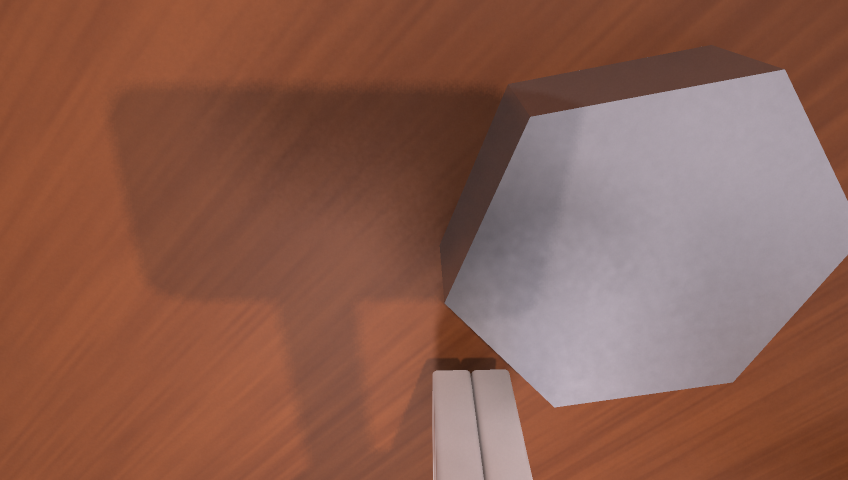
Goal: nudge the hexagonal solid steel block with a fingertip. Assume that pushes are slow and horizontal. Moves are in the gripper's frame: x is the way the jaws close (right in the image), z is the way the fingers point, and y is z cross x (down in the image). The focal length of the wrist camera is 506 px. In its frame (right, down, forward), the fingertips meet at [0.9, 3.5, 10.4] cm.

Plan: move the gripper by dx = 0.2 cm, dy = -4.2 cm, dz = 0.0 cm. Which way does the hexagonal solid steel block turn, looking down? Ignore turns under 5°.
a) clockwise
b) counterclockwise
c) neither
a

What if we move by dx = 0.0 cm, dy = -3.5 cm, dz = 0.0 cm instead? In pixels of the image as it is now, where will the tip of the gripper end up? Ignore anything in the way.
[476, 262]
